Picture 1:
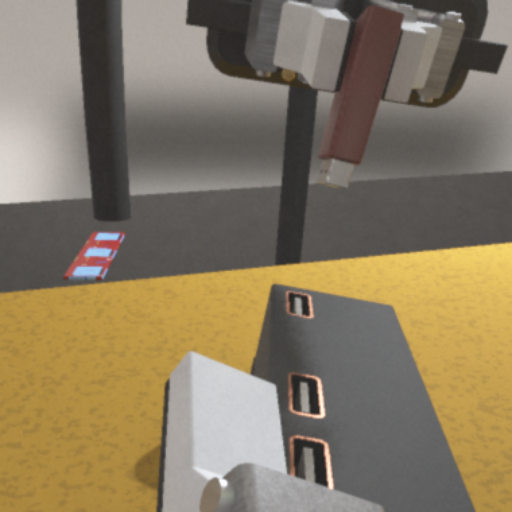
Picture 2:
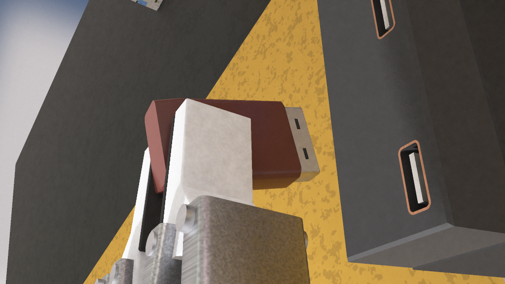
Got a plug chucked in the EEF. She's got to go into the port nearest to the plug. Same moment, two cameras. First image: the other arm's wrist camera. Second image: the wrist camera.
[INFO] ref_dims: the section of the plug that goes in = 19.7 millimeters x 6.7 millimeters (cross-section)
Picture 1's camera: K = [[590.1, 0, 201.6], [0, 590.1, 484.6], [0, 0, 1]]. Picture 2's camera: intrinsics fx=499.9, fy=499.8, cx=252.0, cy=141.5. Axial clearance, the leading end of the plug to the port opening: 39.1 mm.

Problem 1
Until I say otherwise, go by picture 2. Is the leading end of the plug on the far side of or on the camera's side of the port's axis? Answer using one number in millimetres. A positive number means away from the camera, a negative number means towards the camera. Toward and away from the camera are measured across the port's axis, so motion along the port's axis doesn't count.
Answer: 1.6
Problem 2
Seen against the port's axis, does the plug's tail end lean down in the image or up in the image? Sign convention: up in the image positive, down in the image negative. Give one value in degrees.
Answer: -11
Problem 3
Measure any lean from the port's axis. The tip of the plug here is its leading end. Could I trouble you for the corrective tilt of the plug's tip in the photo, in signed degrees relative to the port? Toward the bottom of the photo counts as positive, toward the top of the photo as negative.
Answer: +11°
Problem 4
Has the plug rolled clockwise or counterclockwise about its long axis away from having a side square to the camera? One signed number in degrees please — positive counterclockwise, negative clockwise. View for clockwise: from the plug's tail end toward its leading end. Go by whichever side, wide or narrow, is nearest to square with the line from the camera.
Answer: 25
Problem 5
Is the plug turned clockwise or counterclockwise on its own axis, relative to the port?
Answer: Counterclockwise
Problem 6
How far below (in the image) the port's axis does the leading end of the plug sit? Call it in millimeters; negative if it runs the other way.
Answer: -3.1
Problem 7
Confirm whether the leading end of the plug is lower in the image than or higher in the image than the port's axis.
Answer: Higher
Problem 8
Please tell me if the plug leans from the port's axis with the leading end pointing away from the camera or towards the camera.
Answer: Away
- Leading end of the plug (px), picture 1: [331, 185]
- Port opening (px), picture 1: [299, 304]
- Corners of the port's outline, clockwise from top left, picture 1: [288, 291], [308, 295], [310, 317], [289, 313]
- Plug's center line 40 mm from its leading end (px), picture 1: [376, 26]
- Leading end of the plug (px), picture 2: [305, 143]
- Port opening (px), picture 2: [413, 176]
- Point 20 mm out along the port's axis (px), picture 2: [361, 166]
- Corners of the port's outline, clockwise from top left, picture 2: [399, 150], [416, 141], [429, 205], [410, 213]
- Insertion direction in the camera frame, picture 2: [0.88, 0.18, 0.44]
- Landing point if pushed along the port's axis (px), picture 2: [412, 166]
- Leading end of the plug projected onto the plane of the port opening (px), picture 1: [299, 307]
